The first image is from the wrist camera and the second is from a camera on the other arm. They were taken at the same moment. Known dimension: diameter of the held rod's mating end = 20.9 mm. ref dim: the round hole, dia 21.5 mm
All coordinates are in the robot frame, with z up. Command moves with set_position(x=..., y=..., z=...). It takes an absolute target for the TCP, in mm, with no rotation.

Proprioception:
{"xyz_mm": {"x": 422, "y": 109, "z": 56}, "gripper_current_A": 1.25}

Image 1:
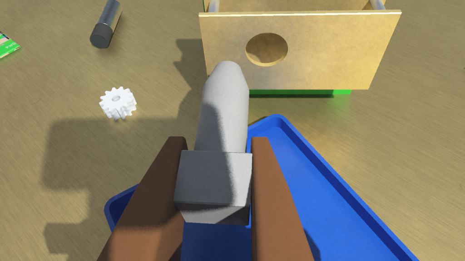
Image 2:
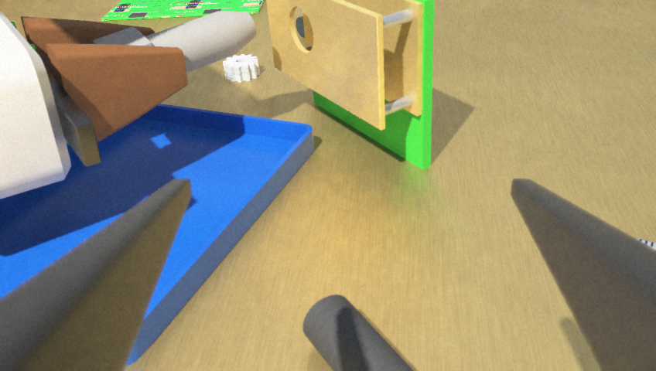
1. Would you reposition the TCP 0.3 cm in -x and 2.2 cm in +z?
set_position(x=419, y=109, z=78)
